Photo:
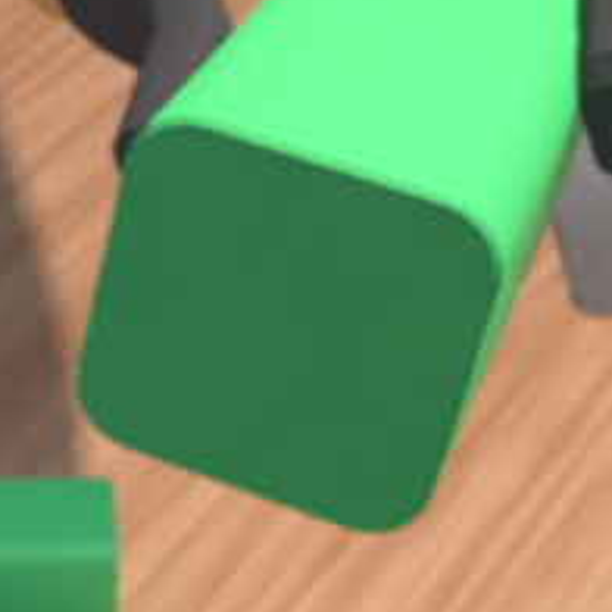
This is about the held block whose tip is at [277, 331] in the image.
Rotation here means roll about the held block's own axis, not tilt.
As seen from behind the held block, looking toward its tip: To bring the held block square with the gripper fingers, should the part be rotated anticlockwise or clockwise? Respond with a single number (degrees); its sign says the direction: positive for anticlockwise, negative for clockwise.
-28

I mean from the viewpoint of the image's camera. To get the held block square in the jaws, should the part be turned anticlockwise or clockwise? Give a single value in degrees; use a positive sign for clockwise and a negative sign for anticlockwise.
-28

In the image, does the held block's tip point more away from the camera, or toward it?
toward

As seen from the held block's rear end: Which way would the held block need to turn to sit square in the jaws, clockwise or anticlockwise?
clockwise
